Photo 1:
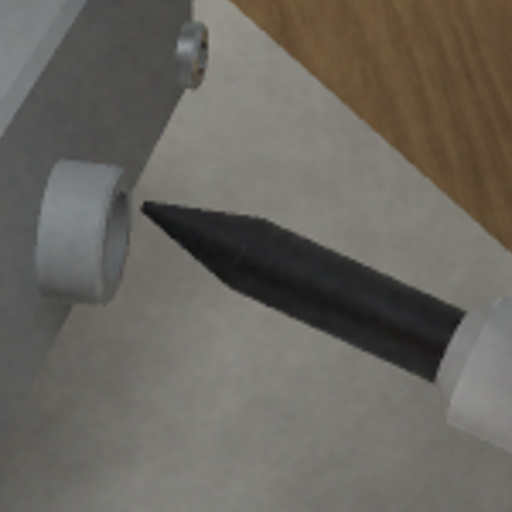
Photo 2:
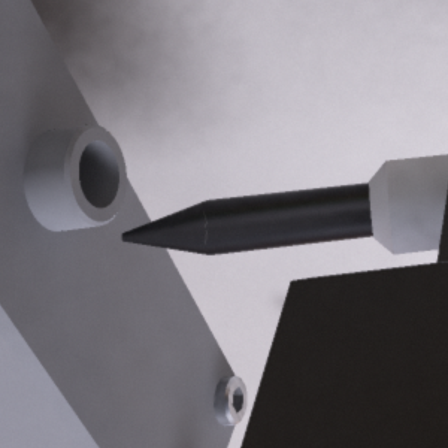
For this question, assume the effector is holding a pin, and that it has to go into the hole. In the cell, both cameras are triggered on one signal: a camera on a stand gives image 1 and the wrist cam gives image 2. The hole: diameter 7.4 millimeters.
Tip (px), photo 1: (143,206)
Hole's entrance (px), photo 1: (116,237)
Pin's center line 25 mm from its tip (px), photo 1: (437,341)
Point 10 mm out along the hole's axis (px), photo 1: (240,254)
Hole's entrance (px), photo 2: (99,174)
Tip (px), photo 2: (122,237)
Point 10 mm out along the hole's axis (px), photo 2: (184,162)
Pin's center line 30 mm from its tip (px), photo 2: (404,205)
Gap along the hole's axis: 3.1 mm
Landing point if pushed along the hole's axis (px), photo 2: (96,240)
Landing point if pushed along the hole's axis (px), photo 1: (103,200)

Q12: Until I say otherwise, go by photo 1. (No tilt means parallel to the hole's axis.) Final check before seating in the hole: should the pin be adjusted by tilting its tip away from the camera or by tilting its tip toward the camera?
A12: It should be adjusted by tilting its tip 4° toward the camera.

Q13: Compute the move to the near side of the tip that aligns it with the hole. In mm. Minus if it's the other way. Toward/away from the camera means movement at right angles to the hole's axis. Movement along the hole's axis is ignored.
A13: -6.7

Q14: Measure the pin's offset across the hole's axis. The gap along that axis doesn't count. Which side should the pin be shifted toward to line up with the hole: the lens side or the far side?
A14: the far side

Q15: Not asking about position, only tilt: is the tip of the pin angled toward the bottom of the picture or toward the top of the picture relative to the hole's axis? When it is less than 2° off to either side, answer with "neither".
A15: Up

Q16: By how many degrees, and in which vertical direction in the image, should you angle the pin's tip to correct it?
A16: 16° down

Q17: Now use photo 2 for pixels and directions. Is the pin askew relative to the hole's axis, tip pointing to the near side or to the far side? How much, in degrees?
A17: Near side, 17°
